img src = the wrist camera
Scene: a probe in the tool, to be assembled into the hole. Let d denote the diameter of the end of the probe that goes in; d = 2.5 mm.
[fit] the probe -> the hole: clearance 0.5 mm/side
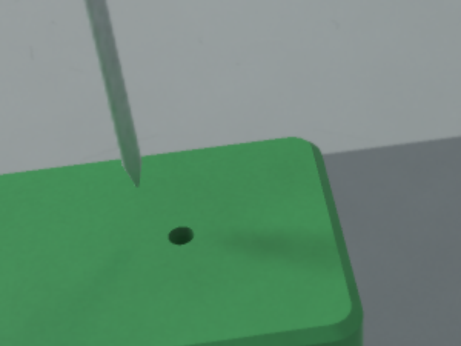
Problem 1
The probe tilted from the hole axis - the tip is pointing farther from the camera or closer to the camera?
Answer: closer
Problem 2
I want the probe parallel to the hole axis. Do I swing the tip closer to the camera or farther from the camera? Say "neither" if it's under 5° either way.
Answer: neither
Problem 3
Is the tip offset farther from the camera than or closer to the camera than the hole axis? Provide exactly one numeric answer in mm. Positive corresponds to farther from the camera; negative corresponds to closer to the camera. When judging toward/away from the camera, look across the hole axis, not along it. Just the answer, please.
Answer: 2.7
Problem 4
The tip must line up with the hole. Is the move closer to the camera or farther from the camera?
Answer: closer
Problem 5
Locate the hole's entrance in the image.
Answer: (181,235)
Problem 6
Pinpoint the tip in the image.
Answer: (137,186)
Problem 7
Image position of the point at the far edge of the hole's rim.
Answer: (179,227)
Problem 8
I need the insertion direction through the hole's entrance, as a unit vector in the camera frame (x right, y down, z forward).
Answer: [0.05, 0.72, 0.69]
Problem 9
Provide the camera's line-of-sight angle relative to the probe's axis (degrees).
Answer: 53°
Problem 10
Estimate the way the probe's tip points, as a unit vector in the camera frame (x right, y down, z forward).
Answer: [0.07, 0.75, 0.66]
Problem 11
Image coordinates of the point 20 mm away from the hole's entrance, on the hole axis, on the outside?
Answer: (158,112)
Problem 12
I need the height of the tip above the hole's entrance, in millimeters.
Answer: 7.4 mm
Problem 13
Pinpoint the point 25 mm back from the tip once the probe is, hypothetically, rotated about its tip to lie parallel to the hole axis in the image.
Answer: (100,14)
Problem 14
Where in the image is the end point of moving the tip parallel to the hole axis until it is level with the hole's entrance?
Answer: (146,228)
